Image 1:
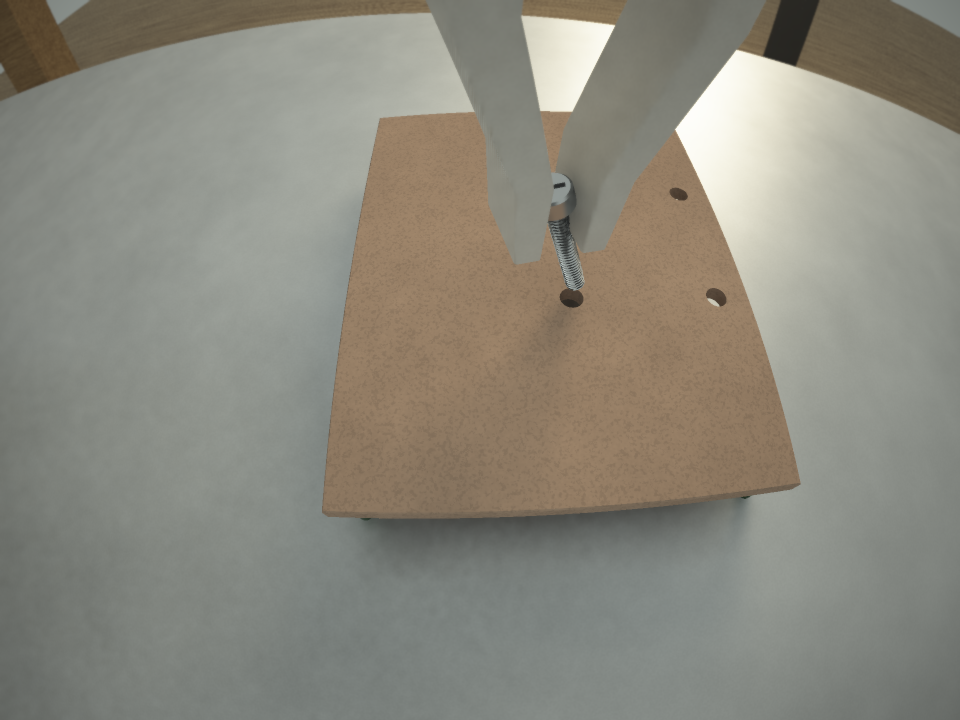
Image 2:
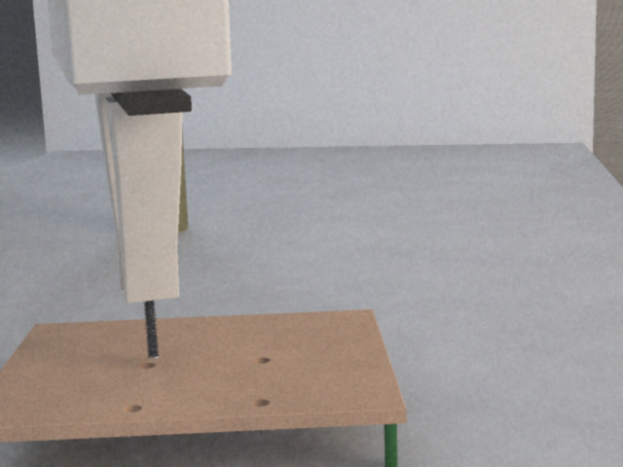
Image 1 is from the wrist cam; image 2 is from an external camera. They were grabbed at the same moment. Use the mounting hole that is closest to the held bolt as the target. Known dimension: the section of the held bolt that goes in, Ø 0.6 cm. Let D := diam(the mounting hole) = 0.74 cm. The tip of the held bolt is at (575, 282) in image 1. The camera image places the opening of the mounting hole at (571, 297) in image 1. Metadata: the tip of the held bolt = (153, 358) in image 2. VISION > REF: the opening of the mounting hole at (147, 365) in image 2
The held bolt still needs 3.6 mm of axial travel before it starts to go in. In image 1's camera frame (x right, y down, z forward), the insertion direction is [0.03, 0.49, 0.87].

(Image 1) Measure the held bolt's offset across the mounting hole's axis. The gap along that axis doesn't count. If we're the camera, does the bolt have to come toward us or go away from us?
toward us
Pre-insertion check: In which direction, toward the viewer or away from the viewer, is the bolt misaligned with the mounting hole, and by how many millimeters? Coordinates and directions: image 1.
Away from the viewer, 3.1 mm
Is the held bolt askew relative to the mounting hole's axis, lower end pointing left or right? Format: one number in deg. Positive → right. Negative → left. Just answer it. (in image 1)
15
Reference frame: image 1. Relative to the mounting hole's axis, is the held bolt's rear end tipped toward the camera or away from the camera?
Toward
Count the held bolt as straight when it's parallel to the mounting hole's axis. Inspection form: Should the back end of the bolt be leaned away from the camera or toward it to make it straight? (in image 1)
The back end should be leaned 8° away from the camera.
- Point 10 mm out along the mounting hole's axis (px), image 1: (576, 277)
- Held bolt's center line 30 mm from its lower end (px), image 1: (557, 218)
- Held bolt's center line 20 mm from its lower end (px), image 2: (149, 311)
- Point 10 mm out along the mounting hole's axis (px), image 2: (146, 343)
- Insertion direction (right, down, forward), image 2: [0.03, 0.98, 0.21]
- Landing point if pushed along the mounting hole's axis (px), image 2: (154, 366)
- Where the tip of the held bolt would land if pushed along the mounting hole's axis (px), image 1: (573, 290)
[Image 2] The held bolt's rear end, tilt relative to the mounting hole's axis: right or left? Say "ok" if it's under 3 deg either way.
ok
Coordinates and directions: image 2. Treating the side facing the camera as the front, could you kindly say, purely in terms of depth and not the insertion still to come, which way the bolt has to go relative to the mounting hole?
Toward the back
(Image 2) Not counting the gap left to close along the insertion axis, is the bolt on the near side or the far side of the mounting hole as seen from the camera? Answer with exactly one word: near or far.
near
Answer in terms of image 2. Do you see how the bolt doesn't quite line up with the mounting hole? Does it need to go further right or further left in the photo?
It needs to go further left.
